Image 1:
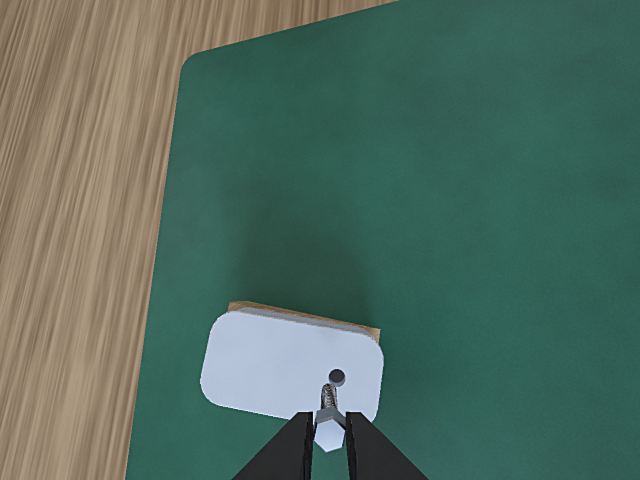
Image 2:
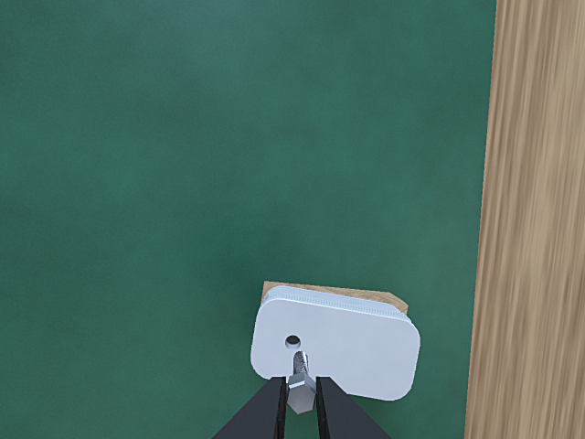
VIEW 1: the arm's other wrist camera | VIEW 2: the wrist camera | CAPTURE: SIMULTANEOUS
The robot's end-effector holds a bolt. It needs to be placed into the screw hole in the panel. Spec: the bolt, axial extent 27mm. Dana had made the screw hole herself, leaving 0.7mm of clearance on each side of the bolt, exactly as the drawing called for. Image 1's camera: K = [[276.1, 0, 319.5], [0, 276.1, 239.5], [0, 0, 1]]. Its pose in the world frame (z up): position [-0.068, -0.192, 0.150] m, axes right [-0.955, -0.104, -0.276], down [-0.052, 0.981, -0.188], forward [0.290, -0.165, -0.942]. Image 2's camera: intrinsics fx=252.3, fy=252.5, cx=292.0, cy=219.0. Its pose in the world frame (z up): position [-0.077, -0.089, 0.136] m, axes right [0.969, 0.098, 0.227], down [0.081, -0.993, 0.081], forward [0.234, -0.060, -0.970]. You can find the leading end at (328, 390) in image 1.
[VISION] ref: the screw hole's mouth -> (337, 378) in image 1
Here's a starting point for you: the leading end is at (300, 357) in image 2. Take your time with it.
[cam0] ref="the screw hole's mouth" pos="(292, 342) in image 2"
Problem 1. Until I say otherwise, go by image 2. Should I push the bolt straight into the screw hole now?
Not yet. Tilt the bolt's back end 6° farther from the camera, pivoting on its leading end. Move the bolt 3.5 mm left and 0.6 mm farther from the camera. Then guide it straight in.
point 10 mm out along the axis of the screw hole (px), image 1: (337, 386)
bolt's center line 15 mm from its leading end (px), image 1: (329, 412)
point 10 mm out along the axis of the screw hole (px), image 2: (292, 355)
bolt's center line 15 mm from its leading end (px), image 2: (300, 377)
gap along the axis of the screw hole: 12.6 mm
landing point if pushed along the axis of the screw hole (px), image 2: (300, 341)
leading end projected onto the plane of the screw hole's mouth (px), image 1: (328, 379)
